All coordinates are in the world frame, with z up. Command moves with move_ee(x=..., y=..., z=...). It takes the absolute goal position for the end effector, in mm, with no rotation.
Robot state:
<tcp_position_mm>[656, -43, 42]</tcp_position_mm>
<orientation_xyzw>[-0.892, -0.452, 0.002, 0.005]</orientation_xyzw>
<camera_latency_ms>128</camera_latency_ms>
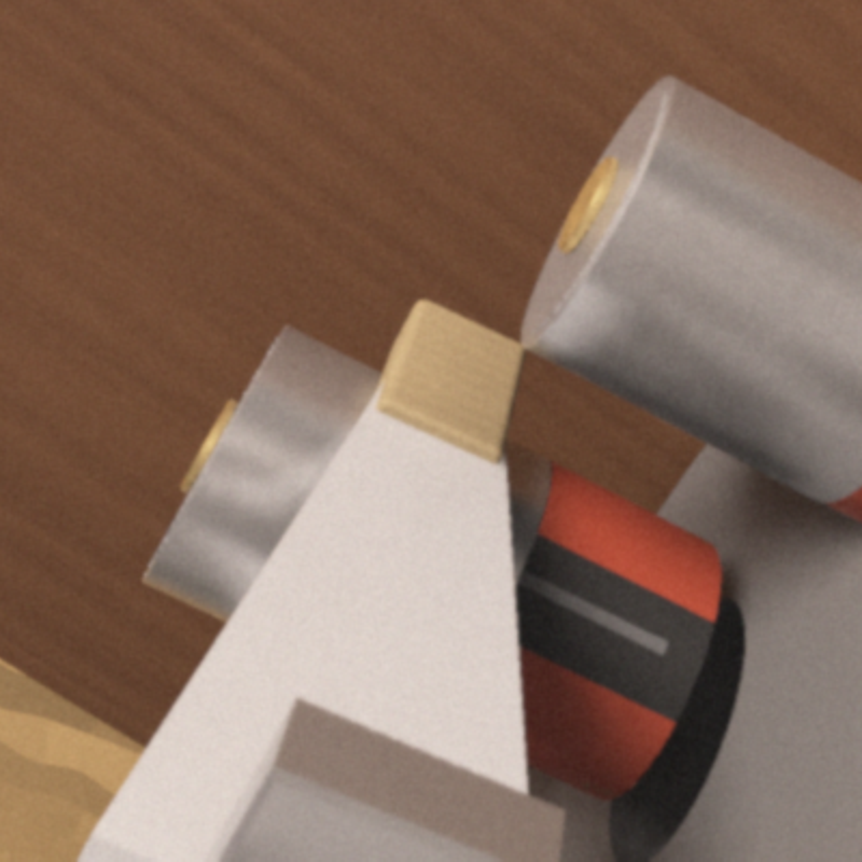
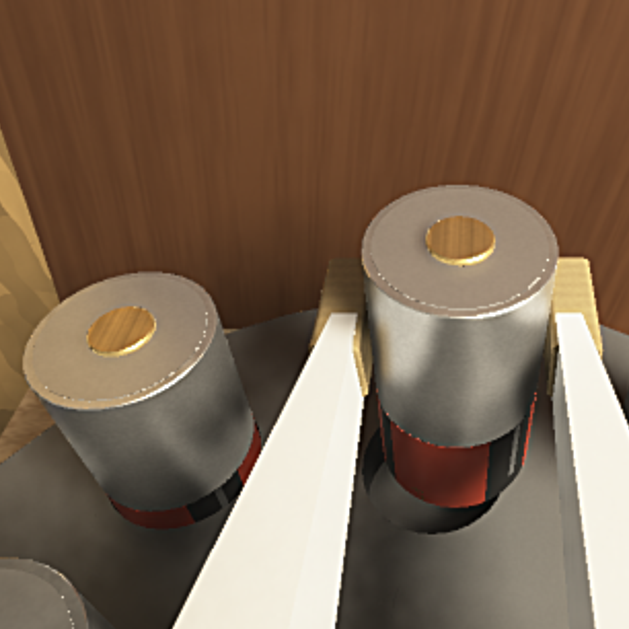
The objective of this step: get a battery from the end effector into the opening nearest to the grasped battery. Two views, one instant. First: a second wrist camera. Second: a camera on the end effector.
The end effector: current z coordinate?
42
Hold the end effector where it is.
move_ee(x=656, y=-43, z=42)
